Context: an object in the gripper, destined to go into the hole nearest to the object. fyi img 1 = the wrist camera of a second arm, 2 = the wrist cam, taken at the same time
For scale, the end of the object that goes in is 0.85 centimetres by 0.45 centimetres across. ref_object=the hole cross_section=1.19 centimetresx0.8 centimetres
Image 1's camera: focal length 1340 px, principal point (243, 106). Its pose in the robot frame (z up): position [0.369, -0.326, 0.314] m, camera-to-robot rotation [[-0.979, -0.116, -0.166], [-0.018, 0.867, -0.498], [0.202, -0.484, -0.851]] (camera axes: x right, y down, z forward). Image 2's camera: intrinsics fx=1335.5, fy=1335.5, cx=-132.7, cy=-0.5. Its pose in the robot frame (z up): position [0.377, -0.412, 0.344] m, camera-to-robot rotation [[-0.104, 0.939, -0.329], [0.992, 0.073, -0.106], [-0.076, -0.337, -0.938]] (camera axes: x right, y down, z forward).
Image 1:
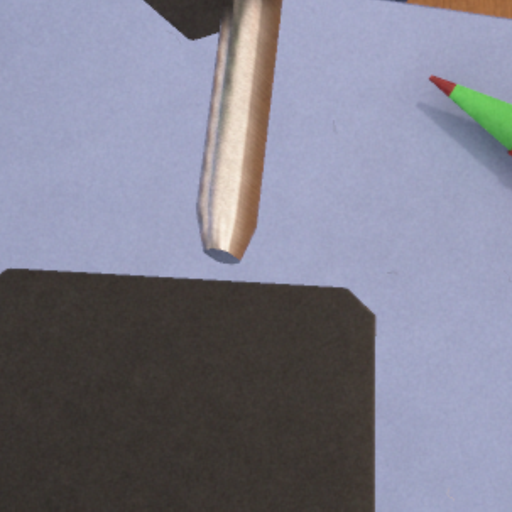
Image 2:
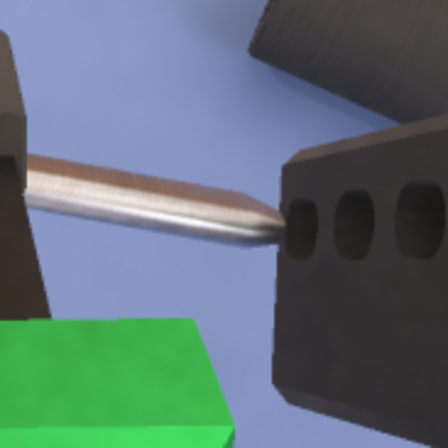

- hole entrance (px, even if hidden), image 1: (229, 348)
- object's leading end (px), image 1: (221, 256)
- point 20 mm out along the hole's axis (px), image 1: (238, 159)
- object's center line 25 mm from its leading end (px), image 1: (249, 34)
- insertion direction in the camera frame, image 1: [-0.04, 0.92, -0.39]
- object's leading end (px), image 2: (278, 226)
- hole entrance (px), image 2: (353, 224)
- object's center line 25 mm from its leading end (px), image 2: (58, 186)
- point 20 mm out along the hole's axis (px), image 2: (178, 204)
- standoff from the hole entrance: 9 mm
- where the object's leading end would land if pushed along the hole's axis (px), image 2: (357, 235)
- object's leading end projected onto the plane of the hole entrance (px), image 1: (217, 344)
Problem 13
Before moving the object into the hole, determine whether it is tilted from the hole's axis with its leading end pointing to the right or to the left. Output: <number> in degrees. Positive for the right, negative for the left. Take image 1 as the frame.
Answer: -4.0
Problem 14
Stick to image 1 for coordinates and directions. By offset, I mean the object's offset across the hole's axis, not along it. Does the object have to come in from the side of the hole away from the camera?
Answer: No
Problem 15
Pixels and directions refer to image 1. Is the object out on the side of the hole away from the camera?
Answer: No
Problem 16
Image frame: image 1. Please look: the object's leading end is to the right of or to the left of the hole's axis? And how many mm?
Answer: left, 1 mm
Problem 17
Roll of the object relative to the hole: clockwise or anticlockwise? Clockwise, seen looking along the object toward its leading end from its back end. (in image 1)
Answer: clockwise
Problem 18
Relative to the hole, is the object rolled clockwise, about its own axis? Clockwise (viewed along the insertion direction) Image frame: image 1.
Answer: yes
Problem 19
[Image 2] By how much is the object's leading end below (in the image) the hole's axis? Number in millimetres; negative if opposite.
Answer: 1
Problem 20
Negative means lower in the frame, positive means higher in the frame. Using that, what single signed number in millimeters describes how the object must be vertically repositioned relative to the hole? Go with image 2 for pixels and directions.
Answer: +1 mm
